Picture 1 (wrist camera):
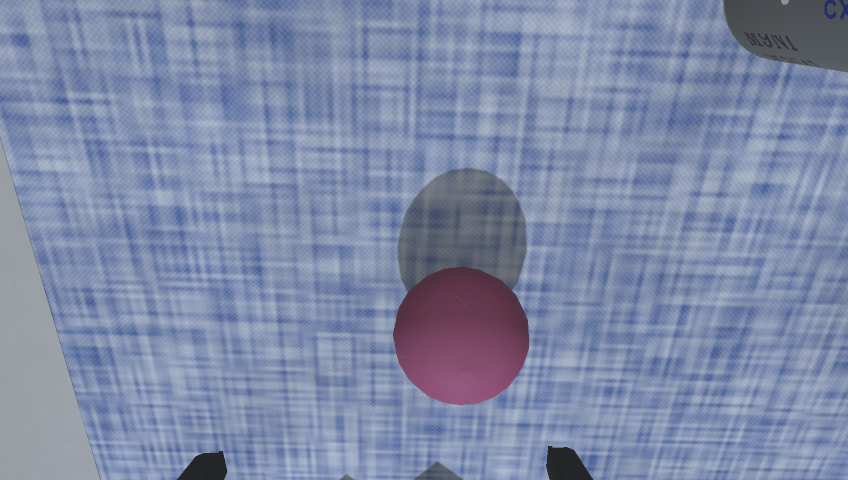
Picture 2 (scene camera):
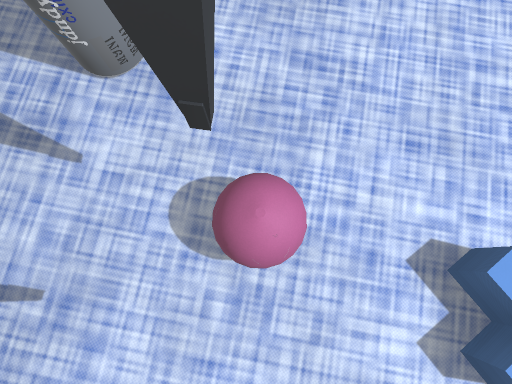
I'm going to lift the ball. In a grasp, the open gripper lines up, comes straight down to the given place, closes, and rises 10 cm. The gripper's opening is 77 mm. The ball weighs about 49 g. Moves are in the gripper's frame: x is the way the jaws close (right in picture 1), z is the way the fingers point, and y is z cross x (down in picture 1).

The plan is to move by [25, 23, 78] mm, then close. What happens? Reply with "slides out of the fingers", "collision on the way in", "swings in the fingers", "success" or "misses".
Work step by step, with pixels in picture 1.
Open fingertips: [366, 346] and [563, 343]
Their height above the table: 33 mm
Way in: clear.
The fingers overlap it by 21 mm from their tips.
Width at the pads: 51 mm
Once gripped, the pads press on it about 10° from head-on.
Weight: about 49 g
Center of mass: [460, 334], 1 mm horizontally from the middle of where it's gripped
The pads can hold that.
Answer: success

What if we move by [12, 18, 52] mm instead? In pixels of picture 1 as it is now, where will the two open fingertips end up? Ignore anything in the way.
[319, 381] and [544, 377]

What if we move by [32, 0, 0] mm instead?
[358, 458] and [680, 453]
